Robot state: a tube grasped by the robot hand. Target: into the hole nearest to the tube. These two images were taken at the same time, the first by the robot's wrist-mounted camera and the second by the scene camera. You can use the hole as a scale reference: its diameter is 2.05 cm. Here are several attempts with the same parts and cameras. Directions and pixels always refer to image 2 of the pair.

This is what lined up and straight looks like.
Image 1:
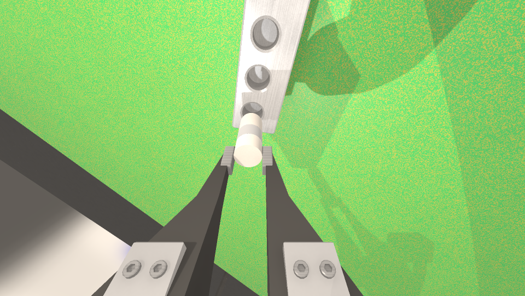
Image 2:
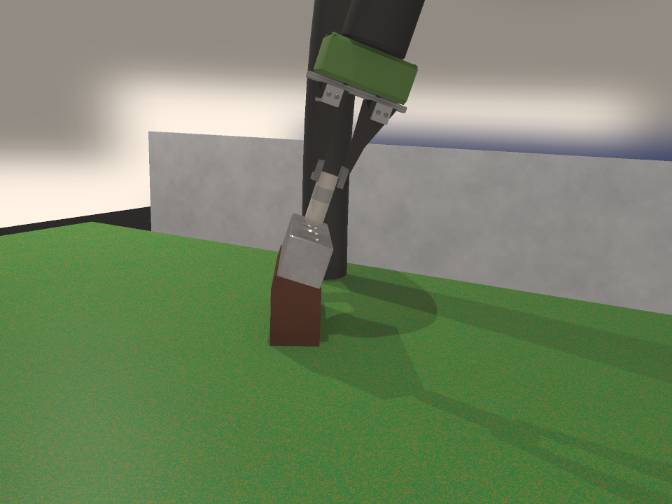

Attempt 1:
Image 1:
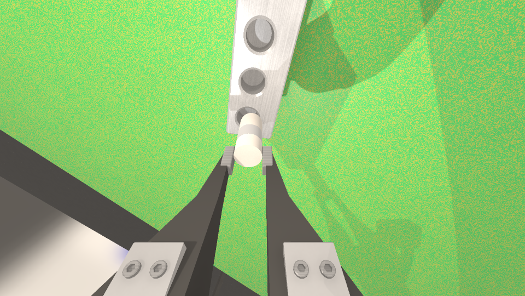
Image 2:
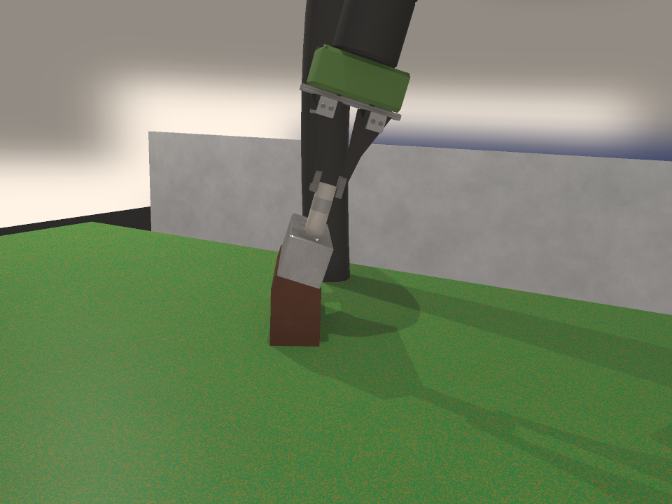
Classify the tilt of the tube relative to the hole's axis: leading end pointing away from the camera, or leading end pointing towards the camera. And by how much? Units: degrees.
0°
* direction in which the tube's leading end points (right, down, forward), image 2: [-0.28, 0.94, 0.19]

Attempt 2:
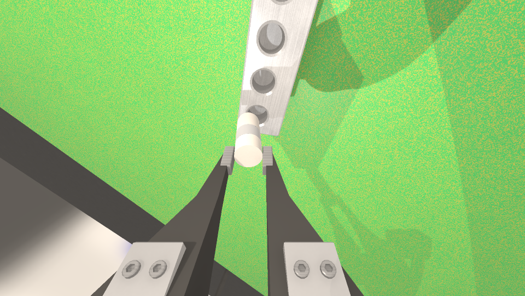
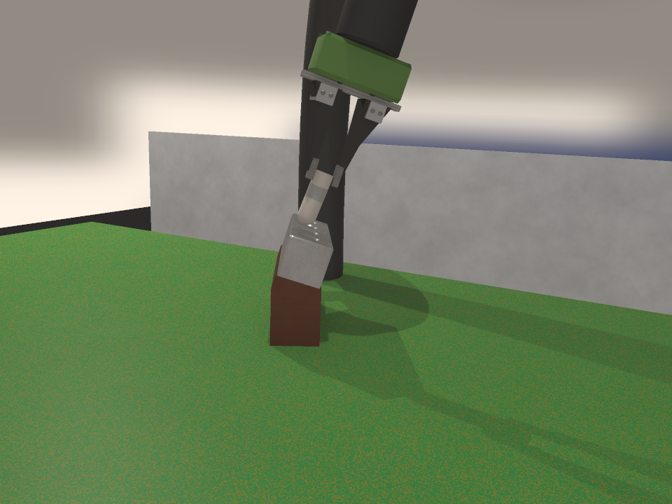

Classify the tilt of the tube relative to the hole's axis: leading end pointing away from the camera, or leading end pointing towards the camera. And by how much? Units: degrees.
towards, 1°
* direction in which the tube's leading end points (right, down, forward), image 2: [-0.38, 0.91, 0.17]

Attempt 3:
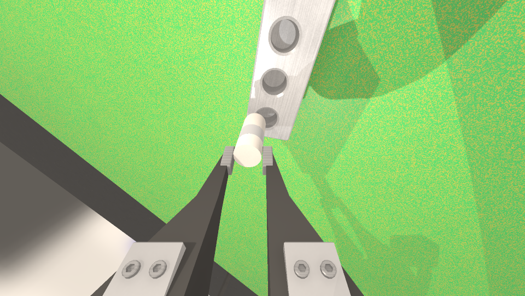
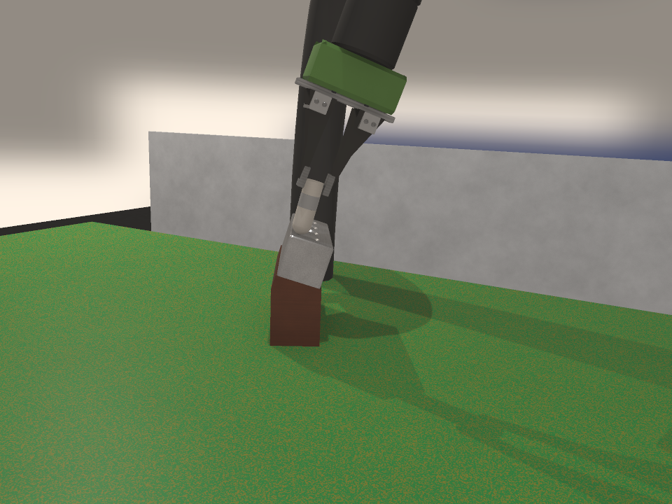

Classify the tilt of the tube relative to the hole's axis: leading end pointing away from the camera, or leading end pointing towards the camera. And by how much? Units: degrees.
0°
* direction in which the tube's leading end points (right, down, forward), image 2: [-0.29, 0.94, 0.20]

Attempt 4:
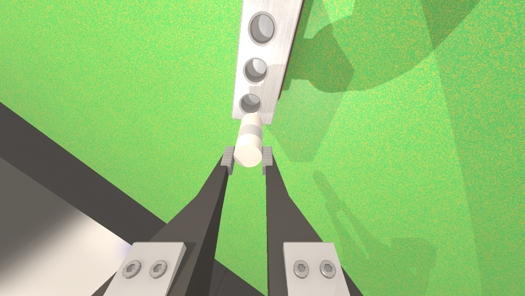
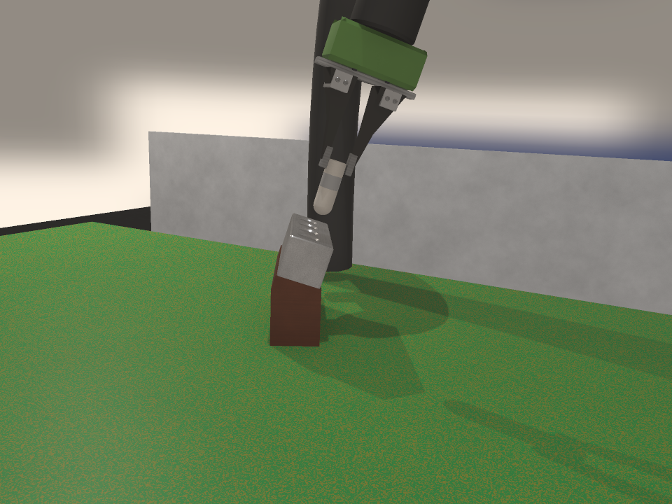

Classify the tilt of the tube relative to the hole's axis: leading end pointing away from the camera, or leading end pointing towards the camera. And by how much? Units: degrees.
0°
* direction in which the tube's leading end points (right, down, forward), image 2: [-0.31, 0.93, 0.19]

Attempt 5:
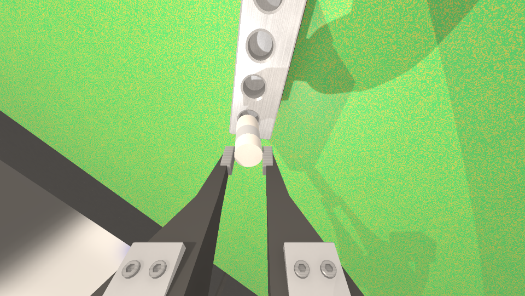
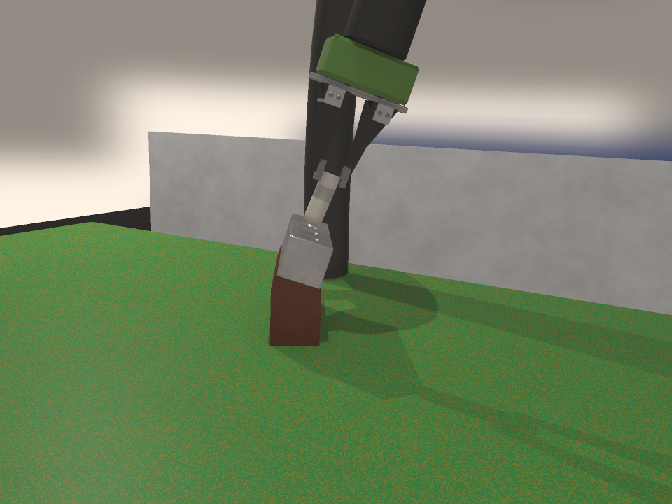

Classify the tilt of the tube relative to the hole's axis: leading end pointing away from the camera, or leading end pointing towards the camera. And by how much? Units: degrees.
towards, 4°
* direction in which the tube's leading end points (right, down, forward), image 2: [-0.39, 0.91, 0.12]
